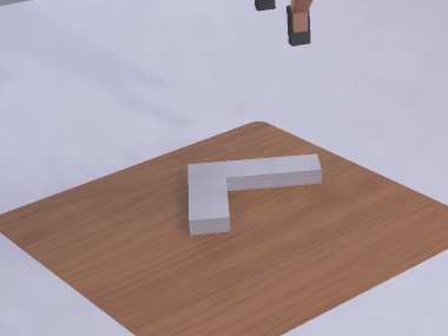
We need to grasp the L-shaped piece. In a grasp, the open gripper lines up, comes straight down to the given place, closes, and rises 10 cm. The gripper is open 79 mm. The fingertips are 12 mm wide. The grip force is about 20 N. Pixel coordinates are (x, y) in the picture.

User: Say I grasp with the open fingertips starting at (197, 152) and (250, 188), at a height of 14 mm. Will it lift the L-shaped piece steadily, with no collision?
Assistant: No.
